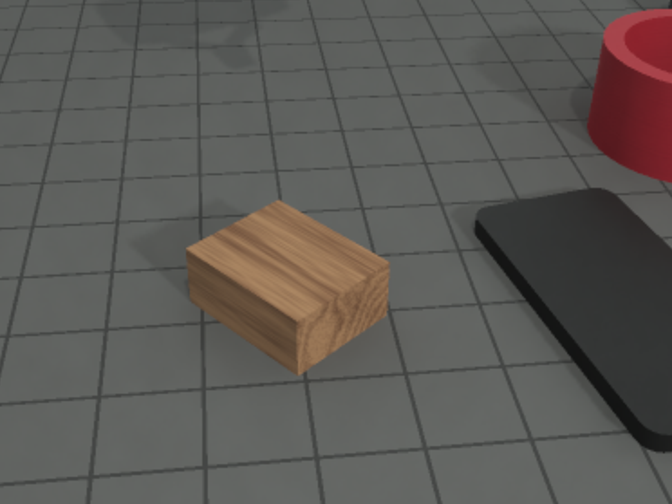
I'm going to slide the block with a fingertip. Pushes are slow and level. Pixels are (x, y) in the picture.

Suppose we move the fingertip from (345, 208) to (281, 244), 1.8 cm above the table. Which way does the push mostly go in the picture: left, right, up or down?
left

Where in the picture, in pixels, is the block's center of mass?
(287, 282)

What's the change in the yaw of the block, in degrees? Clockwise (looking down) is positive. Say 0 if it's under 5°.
-19
